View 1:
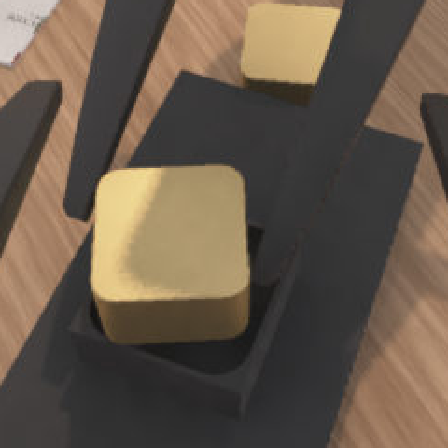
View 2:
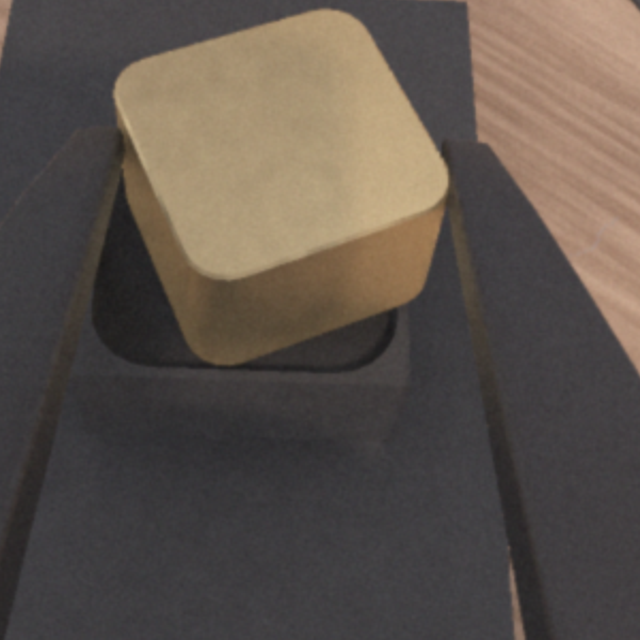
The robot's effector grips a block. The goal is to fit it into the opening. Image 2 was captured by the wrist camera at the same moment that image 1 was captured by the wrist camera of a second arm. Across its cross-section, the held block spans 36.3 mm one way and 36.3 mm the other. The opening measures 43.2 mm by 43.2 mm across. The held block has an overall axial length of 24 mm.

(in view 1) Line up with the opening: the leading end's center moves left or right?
Right
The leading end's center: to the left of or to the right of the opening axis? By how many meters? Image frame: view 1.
Left, 0.0034 m
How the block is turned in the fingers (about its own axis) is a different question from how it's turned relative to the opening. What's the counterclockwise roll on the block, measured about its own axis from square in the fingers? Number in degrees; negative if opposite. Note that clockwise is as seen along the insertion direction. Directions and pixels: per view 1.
+24
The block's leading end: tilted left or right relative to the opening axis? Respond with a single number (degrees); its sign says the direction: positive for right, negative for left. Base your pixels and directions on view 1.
0
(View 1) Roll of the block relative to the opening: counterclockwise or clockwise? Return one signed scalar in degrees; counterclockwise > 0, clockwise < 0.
+24
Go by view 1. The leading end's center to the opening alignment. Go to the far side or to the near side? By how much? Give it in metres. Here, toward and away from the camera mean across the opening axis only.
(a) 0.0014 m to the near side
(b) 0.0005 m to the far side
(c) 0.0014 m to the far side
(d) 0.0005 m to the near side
a
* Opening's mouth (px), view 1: [190, 281]
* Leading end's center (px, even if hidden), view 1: [176, 276]
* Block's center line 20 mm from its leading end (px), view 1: [171, 238]
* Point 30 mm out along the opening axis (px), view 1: [184, 222]
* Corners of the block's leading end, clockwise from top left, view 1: [110, 221], [240, 215], [248, 336], [104, 345]
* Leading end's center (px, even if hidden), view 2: [274, 230]
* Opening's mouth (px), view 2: [249, 236]
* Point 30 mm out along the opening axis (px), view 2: [253, 112]
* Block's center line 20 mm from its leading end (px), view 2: [279, 151]
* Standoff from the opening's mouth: 0.0011 m
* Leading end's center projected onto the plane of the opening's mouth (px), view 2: [274, 234]
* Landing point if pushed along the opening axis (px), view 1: [176, 278]
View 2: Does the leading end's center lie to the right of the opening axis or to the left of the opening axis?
Right
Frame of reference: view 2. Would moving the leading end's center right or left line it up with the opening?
Left
